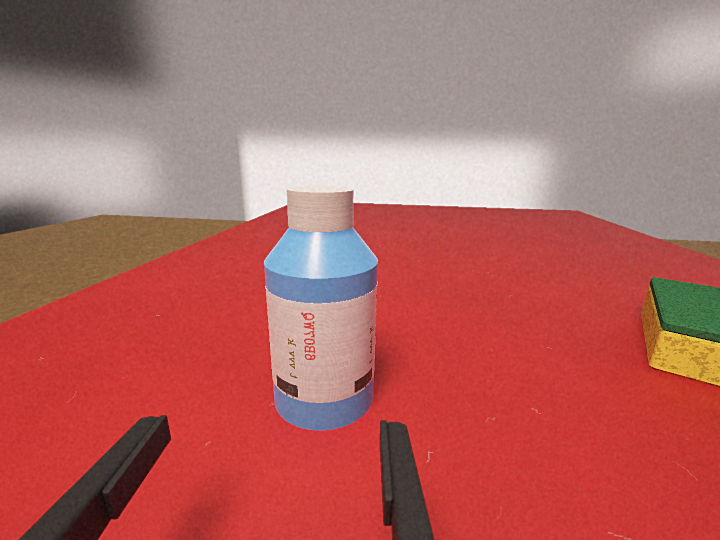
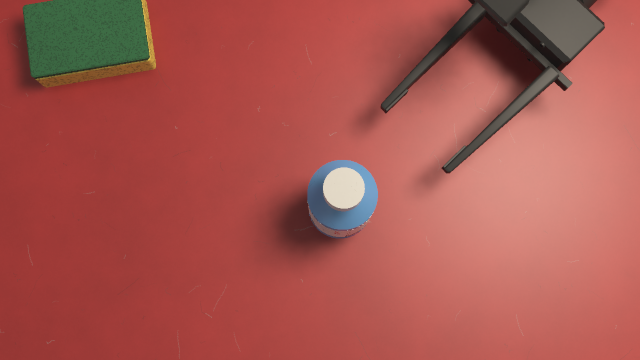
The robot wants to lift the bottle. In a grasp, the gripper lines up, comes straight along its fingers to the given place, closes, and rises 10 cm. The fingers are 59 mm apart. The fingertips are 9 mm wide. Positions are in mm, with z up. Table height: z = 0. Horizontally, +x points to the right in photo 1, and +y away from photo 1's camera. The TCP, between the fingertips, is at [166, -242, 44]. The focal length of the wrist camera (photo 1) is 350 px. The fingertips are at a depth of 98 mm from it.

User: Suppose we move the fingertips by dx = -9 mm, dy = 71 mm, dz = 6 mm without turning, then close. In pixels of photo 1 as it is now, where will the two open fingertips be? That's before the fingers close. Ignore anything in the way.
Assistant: [226, 304] and [353, 306]

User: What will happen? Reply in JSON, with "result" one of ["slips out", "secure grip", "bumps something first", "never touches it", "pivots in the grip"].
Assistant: {"result": "bumps something first"}
